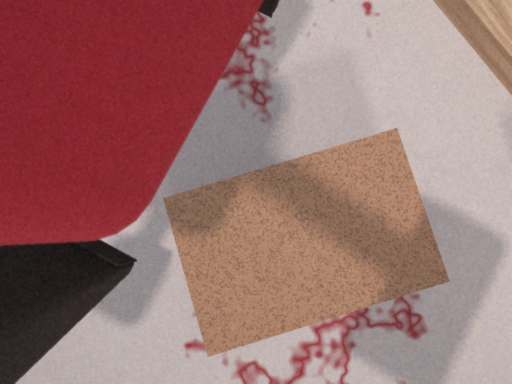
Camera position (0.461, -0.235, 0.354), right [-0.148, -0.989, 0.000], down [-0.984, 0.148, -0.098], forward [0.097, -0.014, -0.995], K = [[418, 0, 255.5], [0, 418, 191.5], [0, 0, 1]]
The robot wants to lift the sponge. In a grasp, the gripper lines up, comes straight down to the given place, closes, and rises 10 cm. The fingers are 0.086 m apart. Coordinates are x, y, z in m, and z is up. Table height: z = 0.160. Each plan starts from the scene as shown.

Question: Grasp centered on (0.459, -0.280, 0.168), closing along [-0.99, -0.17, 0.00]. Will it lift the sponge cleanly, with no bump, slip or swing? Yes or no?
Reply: Yes

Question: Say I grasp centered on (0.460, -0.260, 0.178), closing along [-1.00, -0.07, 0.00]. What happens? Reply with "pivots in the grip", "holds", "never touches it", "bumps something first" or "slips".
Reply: holds

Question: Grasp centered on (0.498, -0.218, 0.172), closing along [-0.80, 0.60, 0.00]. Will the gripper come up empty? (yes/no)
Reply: yes

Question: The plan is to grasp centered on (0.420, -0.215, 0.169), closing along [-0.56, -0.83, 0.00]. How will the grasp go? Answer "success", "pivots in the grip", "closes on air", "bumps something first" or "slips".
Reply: slips

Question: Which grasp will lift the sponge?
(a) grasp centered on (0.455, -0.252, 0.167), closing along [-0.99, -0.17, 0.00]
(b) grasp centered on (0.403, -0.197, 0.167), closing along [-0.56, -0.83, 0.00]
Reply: (a)

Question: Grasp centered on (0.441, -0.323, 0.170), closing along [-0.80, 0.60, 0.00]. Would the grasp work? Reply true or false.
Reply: false

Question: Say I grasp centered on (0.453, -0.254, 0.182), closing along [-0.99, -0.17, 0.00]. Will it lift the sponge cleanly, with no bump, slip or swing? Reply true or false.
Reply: true

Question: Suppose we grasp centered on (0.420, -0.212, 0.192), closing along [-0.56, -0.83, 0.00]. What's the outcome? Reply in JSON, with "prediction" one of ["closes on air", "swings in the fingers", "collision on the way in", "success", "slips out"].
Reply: {"prediction": "closes on air"}

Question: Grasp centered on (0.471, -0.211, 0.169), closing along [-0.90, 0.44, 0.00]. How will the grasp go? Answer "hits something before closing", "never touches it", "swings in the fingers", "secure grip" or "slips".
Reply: slips

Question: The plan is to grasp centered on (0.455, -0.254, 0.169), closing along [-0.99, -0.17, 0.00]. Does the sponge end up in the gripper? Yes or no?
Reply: Yes

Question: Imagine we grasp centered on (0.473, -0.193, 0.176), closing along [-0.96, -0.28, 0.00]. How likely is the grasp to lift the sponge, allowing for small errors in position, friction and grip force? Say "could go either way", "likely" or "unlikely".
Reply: unlikely

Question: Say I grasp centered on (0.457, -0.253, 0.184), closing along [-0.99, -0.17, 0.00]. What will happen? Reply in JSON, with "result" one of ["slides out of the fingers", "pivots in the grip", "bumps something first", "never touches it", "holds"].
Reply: {"result": "holds"}
